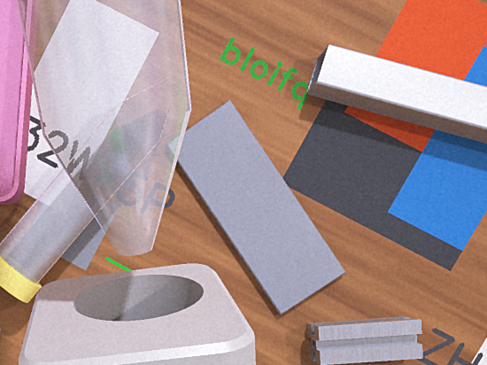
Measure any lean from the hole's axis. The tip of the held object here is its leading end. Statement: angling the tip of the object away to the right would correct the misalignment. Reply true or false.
false

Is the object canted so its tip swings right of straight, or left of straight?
Right

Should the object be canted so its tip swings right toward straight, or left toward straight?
Left

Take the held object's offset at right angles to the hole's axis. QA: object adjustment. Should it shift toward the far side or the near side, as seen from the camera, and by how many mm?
Far side, 6.7 mm
